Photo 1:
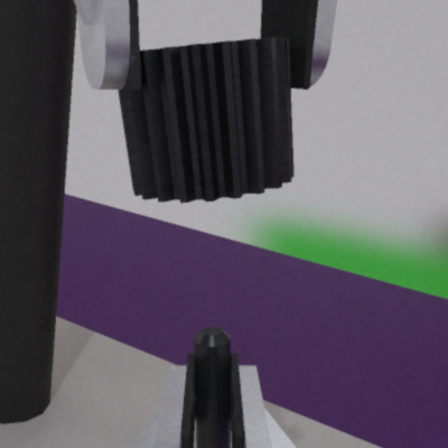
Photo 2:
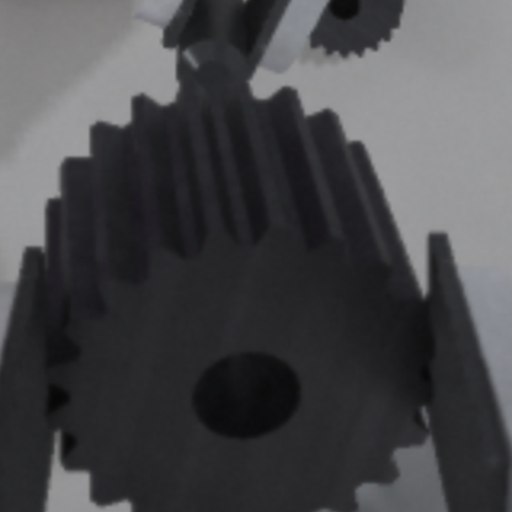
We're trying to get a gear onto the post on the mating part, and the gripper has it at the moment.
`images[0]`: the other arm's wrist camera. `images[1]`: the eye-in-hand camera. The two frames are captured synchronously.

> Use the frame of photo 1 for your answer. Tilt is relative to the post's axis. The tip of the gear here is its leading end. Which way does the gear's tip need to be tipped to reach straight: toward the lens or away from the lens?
Toward the lens, by 2.3°.

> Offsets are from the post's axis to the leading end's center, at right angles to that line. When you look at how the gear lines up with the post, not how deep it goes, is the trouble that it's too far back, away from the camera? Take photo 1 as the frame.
No

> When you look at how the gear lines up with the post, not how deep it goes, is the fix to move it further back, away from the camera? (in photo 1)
Yes

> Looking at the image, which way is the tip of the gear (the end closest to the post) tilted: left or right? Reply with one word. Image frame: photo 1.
right

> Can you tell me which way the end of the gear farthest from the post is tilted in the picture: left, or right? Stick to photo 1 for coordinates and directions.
Left
